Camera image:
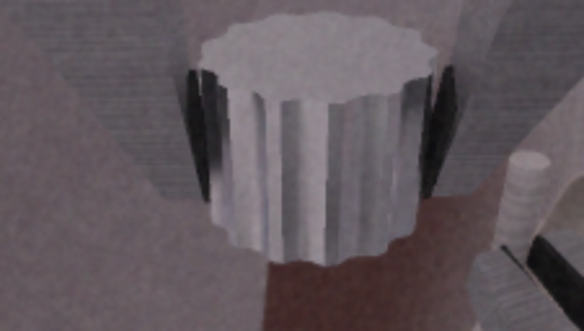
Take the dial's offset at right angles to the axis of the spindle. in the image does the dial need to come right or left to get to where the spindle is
right

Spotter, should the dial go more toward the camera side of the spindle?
No

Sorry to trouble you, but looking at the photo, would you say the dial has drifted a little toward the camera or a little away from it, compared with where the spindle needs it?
toward
